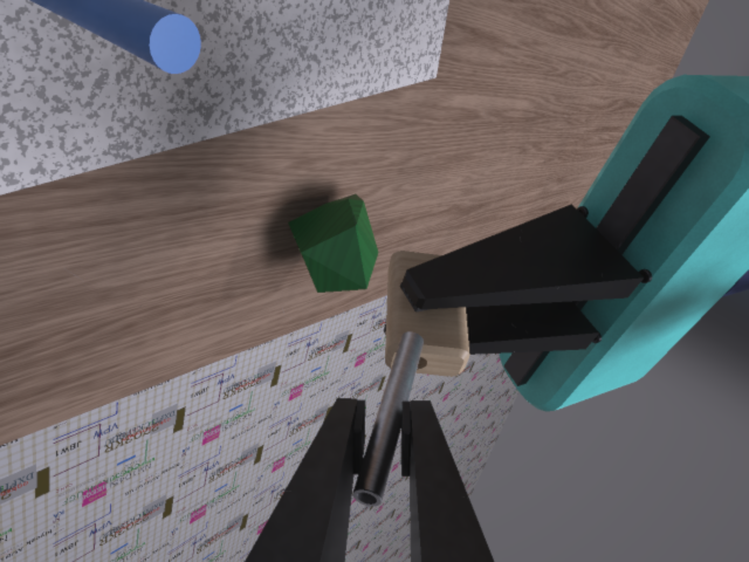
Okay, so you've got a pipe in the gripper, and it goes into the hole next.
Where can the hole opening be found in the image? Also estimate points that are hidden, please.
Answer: [415, 362]

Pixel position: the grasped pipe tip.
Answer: [412, 340]

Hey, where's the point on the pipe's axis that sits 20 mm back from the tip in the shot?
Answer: [396, 396]

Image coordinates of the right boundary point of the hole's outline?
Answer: [427, 363]

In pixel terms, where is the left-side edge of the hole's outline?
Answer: [404, 362]

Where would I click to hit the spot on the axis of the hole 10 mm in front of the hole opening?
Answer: [416, 392]

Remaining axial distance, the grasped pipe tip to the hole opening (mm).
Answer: 2.5 mm

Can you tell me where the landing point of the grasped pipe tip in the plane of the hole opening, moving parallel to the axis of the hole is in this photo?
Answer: [412, 333]

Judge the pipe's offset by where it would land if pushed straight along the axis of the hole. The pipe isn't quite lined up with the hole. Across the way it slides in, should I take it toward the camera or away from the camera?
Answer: away

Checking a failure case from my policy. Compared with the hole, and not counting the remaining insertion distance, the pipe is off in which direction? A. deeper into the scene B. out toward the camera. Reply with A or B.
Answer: B

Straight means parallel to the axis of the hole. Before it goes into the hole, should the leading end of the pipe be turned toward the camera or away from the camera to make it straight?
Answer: toward

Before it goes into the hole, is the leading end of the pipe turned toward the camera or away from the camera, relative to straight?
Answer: away

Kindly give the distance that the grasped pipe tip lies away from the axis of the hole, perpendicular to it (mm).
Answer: 14.6
